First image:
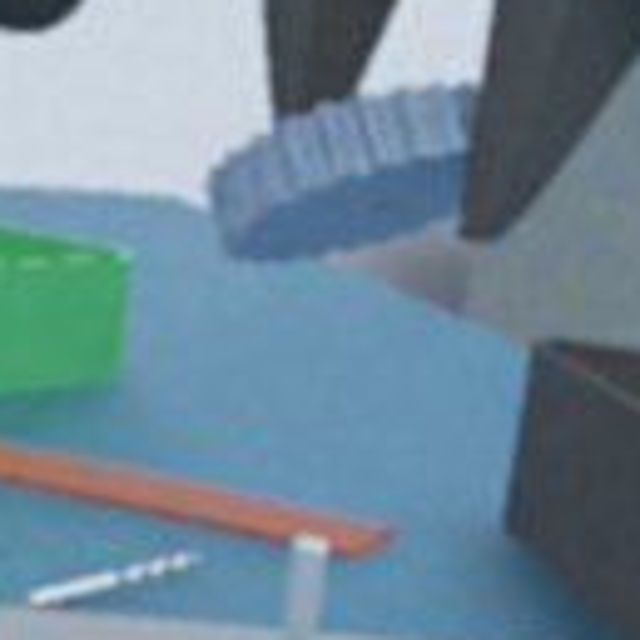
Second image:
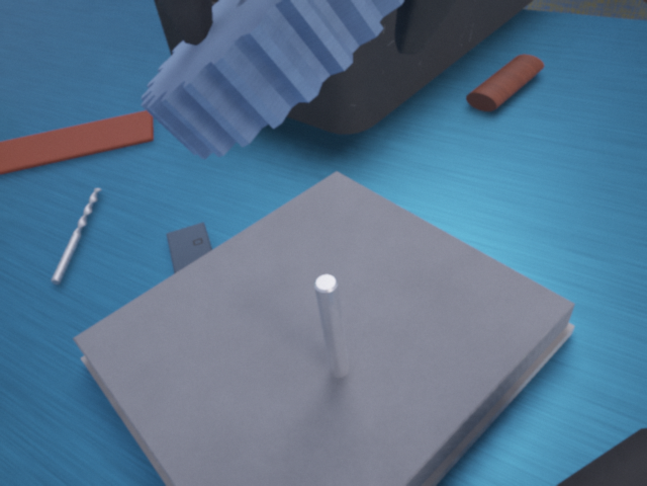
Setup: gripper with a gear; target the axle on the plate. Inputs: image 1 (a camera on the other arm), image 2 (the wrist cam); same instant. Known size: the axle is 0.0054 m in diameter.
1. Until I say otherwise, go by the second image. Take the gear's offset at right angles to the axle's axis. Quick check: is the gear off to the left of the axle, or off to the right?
It's off to the right.

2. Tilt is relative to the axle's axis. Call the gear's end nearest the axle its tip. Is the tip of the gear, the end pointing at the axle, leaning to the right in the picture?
Yes

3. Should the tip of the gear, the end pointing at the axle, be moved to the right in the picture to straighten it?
No

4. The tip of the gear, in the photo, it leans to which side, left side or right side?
right

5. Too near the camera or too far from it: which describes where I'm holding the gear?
Too far from it.

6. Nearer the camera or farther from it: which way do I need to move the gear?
Nearer the camera.

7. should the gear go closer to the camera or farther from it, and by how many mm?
closer to the camera, 3 mm

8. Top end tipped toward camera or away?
away

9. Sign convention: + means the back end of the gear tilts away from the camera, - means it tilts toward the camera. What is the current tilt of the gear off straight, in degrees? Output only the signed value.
+6.4

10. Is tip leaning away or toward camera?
toward
